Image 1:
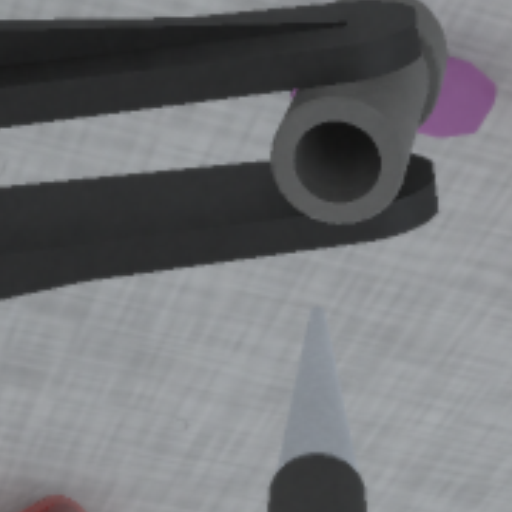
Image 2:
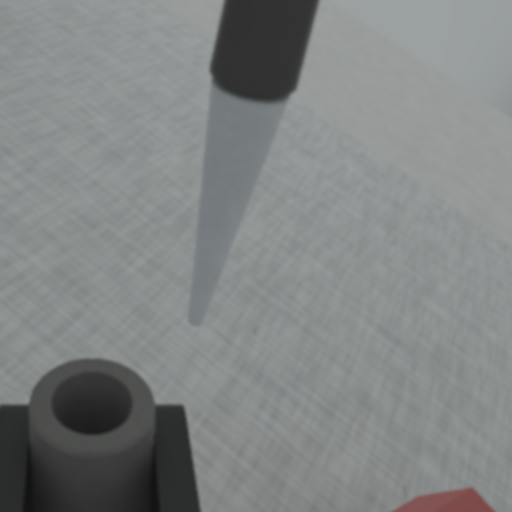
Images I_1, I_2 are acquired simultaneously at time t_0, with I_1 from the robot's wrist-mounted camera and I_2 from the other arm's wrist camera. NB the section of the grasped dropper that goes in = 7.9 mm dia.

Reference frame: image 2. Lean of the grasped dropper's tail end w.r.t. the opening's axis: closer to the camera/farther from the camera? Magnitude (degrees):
farther, 8°
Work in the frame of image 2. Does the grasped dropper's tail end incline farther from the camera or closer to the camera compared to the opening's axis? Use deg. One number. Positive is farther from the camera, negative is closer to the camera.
+8
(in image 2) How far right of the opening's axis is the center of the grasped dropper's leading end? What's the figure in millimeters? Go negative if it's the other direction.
+11.3
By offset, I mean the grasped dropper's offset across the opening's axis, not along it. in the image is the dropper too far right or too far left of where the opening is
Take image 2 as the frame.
too far right
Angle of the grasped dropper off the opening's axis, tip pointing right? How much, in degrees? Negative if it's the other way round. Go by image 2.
-8
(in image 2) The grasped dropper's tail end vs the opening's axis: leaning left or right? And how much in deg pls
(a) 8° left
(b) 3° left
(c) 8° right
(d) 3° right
c
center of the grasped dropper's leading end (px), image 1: [317, 312]
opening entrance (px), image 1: [337, 162]
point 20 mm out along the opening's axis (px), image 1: [309, 234]
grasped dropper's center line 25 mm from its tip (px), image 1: [317, 463]
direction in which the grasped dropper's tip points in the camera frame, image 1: [-0.01, -0.47, 0.88]
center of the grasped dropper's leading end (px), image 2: [194, 322]
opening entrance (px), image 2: [91, 402]
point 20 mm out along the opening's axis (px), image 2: [93, 272]
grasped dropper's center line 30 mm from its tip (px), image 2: [254, 71]
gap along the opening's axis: 14.4 mm
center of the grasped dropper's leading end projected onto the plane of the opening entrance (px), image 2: [187, 413]
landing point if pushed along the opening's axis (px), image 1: [336, 256]
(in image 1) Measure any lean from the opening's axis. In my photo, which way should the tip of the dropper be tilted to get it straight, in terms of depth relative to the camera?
Away from the camera
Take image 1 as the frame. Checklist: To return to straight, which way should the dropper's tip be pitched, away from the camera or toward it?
The tip should be pitched 5° away from the camera.
